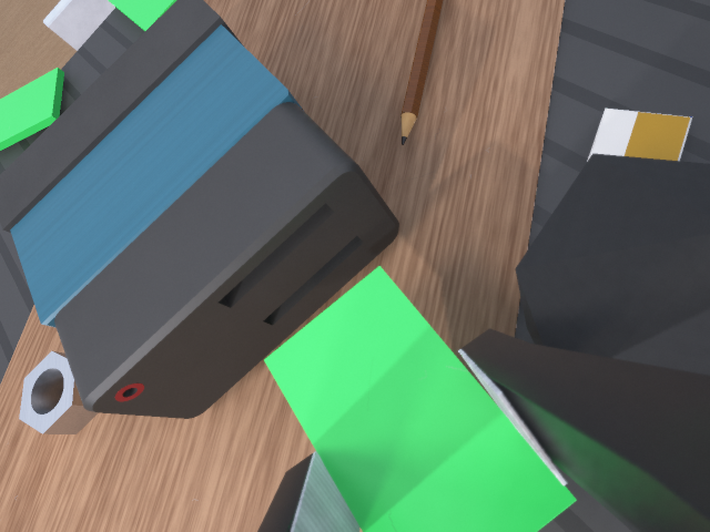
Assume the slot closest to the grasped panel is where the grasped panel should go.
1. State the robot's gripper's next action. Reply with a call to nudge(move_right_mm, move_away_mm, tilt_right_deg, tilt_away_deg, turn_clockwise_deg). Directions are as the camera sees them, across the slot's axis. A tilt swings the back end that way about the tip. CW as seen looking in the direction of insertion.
nudge(-1.2, -5.9, 1, 0, -4)
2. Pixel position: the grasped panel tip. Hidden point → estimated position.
[324, 315]
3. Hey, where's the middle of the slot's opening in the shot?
[276, 257]
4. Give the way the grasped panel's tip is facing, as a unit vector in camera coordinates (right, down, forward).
[-0.54, -0.68, 0.50]
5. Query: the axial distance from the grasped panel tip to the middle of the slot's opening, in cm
2.31
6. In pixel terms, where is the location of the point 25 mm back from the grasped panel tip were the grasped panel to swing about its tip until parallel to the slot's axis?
[373, 381]
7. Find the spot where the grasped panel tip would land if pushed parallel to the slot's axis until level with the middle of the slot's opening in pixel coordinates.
[286, 263]
